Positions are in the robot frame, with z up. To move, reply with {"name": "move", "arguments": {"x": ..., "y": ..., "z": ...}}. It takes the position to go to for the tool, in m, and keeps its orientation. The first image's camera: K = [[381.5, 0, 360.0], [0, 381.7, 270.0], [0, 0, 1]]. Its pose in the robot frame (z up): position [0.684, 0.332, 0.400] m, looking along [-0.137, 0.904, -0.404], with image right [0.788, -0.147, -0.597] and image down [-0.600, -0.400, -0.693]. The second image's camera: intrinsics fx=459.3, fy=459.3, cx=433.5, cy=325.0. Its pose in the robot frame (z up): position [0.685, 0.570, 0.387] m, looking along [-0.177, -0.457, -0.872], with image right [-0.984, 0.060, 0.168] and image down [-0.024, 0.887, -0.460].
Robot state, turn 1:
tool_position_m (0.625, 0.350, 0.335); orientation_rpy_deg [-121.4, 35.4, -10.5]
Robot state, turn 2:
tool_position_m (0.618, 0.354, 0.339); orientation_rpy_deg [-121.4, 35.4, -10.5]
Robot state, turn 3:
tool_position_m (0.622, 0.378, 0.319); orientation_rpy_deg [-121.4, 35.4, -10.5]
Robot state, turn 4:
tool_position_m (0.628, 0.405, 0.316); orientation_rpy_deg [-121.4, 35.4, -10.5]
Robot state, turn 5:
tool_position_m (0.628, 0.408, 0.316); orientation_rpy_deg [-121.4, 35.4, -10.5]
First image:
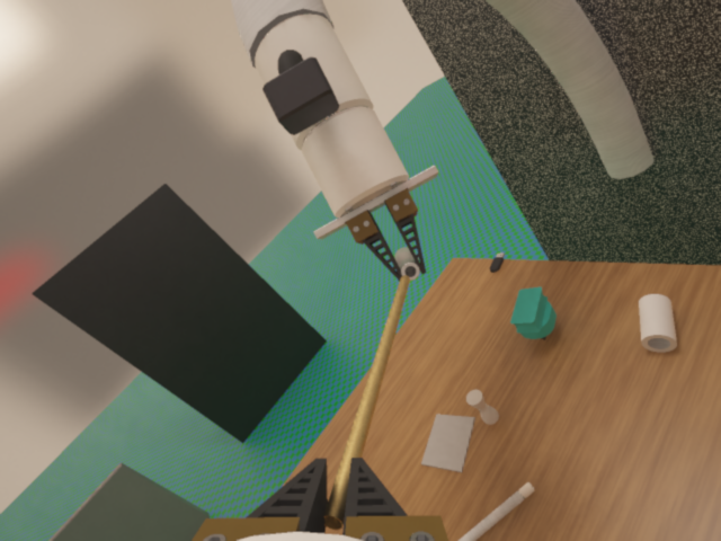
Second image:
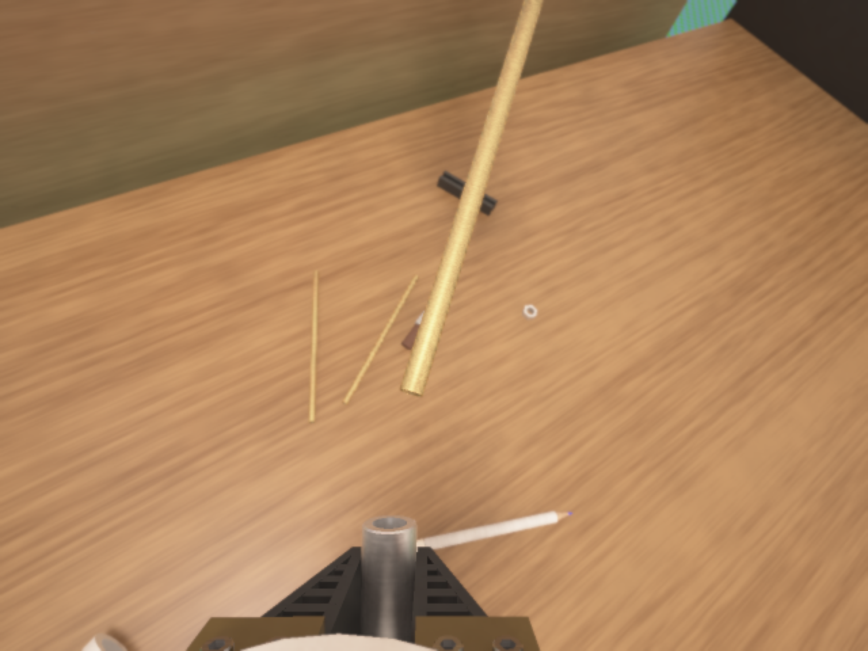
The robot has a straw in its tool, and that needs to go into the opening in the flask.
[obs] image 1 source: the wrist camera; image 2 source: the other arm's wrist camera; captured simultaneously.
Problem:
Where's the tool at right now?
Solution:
(0.628, 0.408, 0.316)
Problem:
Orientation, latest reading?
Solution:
[-121.4, 35.4, -10.5]
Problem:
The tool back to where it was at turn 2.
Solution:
{"name": "move", "arguments": {"x": 0.618, "y": 0.354, "z": 0.339}}
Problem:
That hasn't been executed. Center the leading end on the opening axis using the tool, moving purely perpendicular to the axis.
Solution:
{"name": "move", "arguments": {"x": 0.632, "y": 0.407, "z": 0.314}}
